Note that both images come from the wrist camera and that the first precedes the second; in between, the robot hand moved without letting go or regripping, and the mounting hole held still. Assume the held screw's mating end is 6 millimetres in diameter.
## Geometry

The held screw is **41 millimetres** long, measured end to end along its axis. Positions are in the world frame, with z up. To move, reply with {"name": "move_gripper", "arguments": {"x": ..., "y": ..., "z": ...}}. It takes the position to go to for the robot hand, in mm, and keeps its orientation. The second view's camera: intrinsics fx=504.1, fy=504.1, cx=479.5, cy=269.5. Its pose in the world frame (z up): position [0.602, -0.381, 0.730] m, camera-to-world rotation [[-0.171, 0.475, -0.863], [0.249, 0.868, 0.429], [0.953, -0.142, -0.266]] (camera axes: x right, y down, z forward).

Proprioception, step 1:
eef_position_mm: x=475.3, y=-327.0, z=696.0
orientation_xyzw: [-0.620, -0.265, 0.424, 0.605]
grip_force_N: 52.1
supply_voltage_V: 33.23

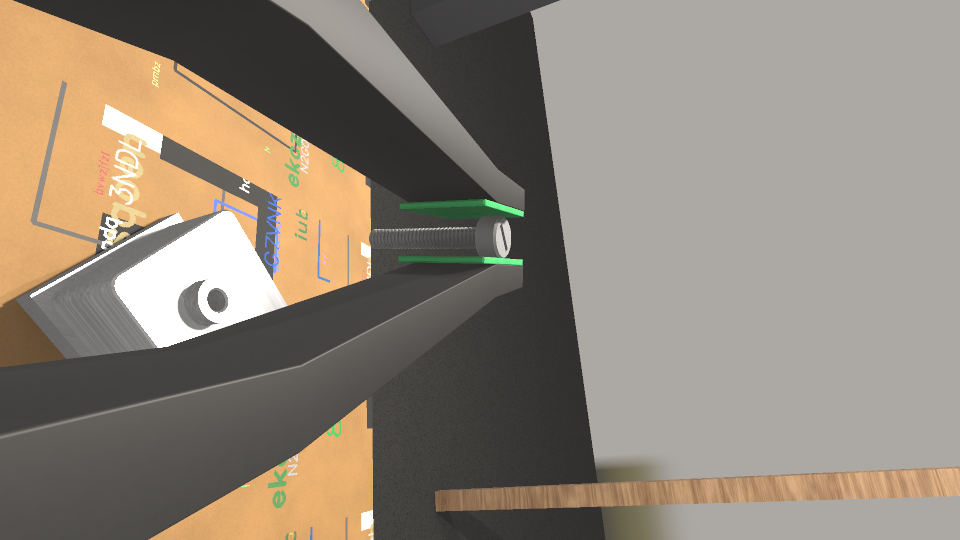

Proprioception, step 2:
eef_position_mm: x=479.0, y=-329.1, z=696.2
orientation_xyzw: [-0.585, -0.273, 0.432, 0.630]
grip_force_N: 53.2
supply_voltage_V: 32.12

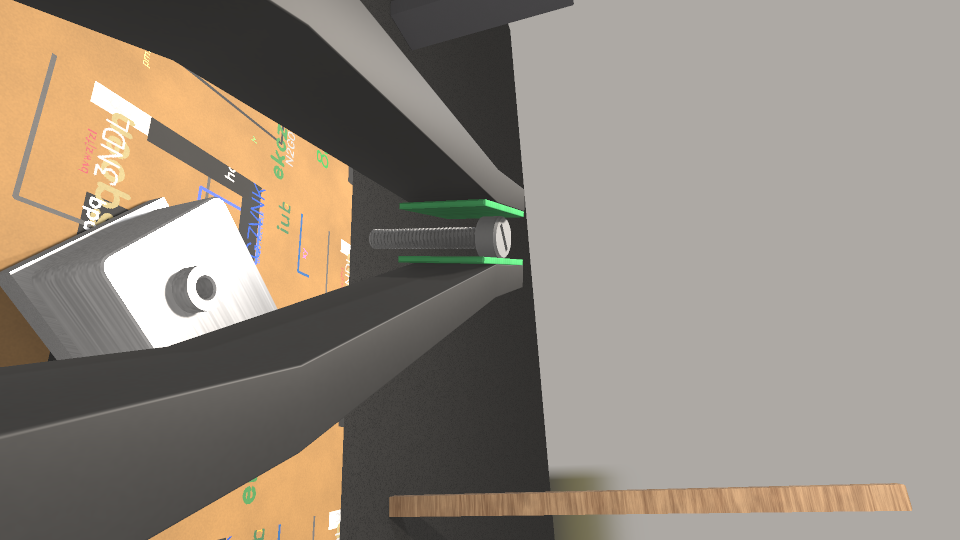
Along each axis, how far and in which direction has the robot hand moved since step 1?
x=3.7, y=-2.1, z=0.2

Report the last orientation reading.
[-0.585, -0.273, 0.432, 0.630]

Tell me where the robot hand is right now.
x=479.0, y=-329.1, z=696.2
